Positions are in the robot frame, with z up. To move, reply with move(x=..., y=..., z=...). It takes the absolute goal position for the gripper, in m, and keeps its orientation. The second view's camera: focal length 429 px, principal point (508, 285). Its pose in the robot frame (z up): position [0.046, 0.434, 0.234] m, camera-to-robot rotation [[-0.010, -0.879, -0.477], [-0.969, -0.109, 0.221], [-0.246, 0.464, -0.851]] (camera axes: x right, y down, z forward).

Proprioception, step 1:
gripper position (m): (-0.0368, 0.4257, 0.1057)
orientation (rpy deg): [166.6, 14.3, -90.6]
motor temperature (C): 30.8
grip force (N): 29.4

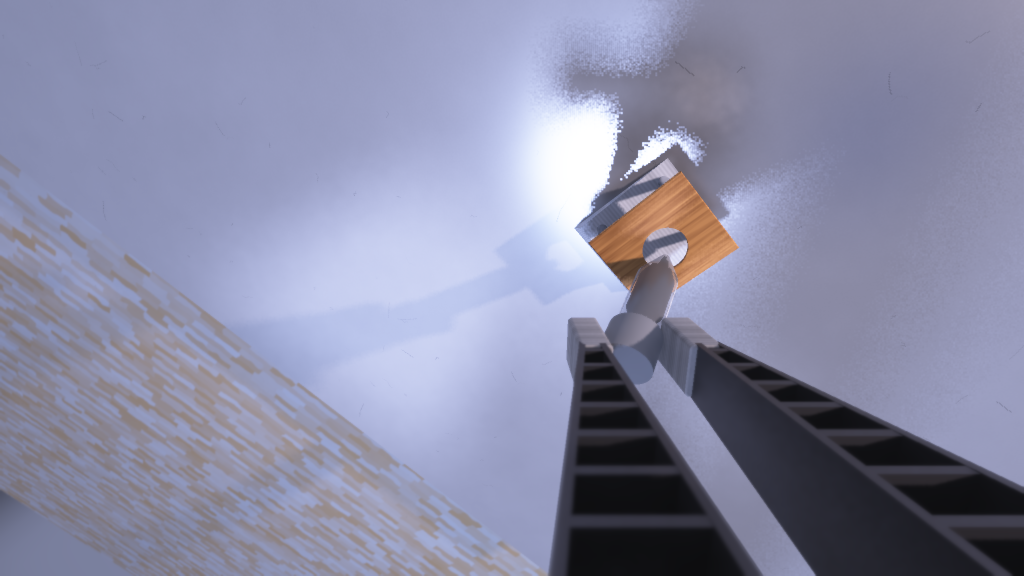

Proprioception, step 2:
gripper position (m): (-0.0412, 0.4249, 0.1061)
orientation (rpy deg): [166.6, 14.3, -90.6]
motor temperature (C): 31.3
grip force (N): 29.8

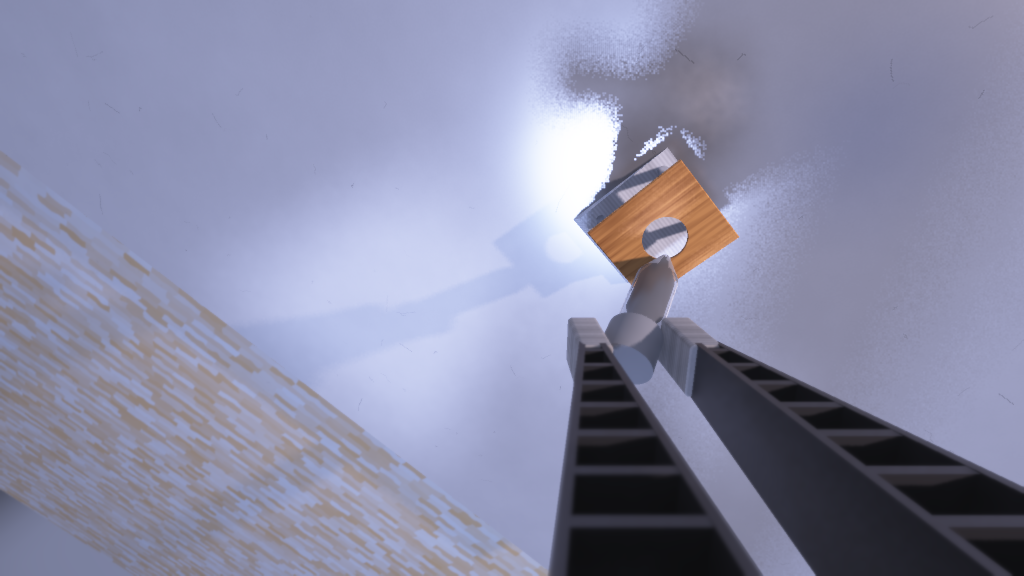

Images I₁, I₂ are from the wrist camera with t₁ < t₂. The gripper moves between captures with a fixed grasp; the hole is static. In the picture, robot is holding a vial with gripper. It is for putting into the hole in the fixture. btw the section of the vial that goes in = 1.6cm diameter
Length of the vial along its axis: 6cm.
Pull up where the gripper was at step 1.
(-0.0368, 0.4257, 0.1057)
